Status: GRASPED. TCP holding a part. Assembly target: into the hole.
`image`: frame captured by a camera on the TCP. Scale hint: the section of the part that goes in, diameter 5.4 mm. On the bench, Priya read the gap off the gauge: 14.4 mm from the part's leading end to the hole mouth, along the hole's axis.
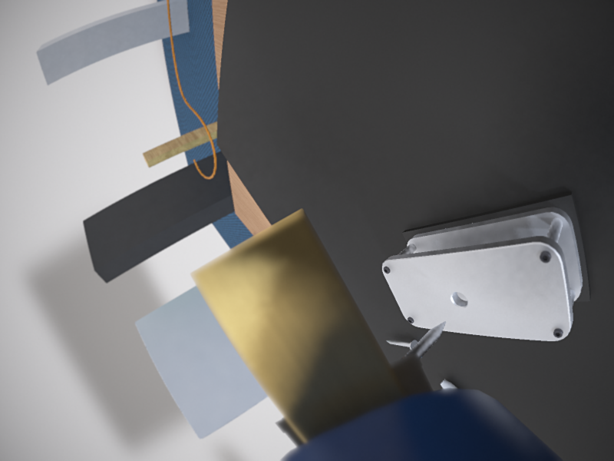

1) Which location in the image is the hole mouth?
(459, 300)
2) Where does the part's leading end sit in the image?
(445, 321)
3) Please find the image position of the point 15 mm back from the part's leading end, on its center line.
(424, 345)
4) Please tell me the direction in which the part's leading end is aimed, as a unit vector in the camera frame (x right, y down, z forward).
[0.79, -0.45, 0.42]
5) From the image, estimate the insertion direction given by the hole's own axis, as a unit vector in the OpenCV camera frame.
[0.77, -0.47, 0.43]
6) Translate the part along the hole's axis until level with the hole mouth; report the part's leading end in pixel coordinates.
(461, 301)
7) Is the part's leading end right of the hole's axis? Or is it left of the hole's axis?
right
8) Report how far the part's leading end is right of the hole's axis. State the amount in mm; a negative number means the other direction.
1
